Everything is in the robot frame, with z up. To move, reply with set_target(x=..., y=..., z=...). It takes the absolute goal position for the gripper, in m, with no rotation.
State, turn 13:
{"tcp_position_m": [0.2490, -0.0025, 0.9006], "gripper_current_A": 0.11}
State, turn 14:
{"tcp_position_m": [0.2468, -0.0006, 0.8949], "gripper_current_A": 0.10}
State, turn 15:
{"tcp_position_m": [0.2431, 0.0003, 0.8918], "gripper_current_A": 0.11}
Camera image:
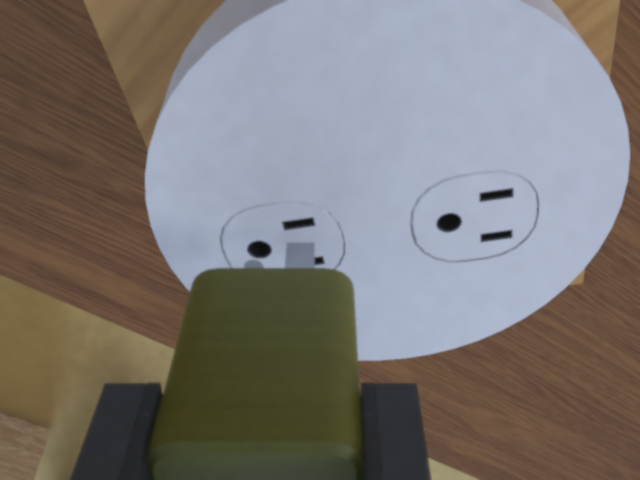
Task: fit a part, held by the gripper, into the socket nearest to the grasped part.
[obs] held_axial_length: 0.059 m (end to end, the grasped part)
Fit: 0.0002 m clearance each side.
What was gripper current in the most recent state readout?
0.11 A
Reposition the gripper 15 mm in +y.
set_target(x=0.2431, y=0.0153, z=0.8918)
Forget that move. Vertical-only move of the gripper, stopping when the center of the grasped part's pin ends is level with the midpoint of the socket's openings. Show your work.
Now at [0.2431, 0.0003, 0.8918]
Move by [0.0000, 0.0000, -0.0078]
x: 0.2431 + 0.0000 = 0.2431
y: 0.0003 + 0.0000 = 0.0003
z: 0.8918 - 0.0078 = 0.8840
Answer: set_target(x=0.2431, y=0.0003, z=0.8840)
